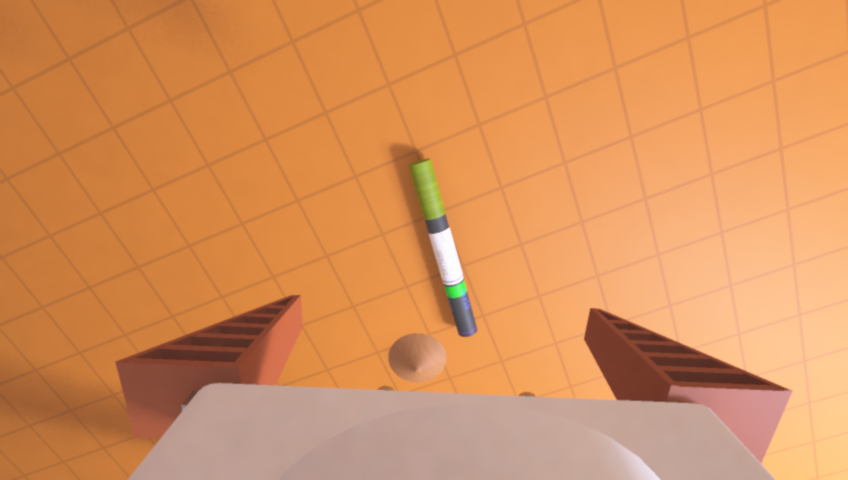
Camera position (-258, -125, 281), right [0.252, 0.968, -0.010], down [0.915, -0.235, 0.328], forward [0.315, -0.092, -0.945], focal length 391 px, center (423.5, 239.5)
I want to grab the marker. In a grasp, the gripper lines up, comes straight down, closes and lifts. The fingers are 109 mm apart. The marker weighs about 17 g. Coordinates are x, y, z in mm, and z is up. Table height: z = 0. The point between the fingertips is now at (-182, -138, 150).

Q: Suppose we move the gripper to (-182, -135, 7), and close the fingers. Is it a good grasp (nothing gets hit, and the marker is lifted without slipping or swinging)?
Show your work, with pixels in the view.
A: Open fingertips: (365, 211) and (514, 218)
Their height above the table: 7 mm
Way in: clear.
The fingers overlap it by 10 mm from their tips.
Width at the pads: 20 mm
Once gripped, the pads press on it head-on.
Weight: about 17 g
Center of mass: (445, 252), 30 mm horizontally from the middle of where it's gripped
The pads can hold that.
Answer: Yes

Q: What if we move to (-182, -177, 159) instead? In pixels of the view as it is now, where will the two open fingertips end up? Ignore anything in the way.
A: (194, 347) and (489, 359)

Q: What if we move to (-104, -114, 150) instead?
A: (415, 451) and (662, 462)
